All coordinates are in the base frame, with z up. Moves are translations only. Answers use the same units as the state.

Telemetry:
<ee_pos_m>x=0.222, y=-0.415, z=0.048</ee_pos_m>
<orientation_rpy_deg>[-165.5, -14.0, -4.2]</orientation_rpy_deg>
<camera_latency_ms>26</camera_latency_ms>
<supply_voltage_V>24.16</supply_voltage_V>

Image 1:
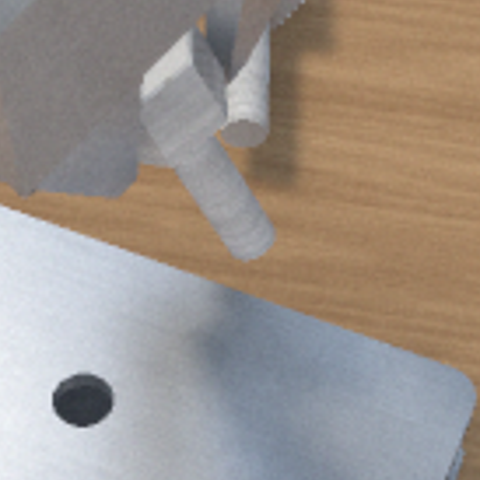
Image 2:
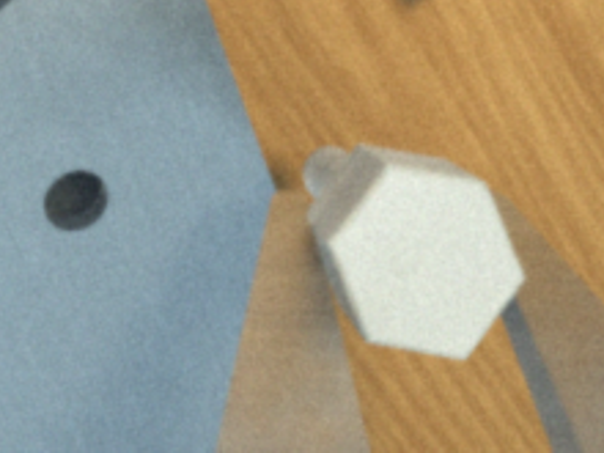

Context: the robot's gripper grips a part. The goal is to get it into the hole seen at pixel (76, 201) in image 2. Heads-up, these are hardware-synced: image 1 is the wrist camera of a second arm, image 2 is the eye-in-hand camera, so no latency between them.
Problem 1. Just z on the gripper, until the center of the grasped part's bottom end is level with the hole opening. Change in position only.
x=0.000, y=0.000, z=-0.003
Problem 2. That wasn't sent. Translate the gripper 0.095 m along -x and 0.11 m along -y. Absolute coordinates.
x=0.127, y=-0.525, z=0.048
